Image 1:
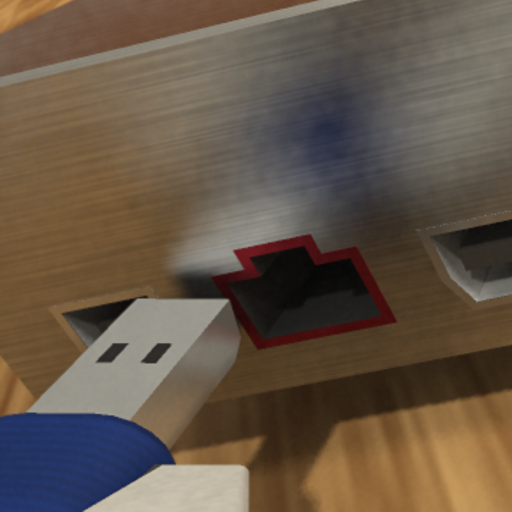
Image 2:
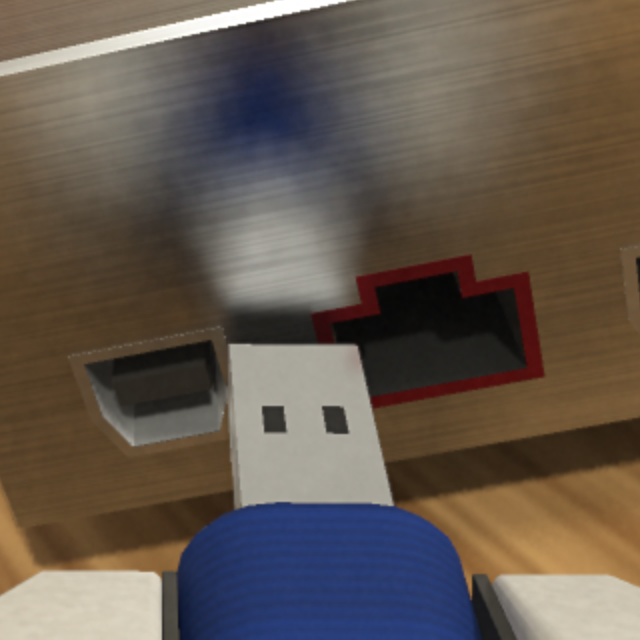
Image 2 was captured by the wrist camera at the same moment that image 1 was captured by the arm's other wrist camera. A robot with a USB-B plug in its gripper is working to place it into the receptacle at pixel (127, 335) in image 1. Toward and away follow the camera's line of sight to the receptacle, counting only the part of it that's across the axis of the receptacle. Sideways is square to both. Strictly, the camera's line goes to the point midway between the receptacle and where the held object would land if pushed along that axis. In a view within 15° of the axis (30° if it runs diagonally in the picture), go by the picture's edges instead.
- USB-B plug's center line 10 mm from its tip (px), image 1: (104, 437)
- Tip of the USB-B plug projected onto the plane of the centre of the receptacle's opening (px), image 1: (208, 313)
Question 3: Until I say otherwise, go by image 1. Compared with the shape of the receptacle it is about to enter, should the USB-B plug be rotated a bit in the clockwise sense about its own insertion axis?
No
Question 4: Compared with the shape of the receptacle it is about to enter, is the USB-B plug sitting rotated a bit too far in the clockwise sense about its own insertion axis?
Yes
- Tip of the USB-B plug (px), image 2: (289, 385)
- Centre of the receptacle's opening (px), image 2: (162, 395)
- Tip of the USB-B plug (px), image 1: (195, 328)
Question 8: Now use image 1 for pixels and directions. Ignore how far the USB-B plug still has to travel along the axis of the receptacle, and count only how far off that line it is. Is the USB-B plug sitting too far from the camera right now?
No
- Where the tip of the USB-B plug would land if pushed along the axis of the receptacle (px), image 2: (286, 365)
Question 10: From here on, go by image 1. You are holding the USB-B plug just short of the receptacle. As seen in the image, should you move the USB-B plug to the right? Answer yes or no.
No
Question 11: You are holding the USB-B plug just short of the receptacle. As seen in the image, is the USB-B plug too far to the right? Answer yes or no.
Yes
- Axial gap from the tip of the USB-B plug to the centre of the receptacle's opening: 1.7 mm
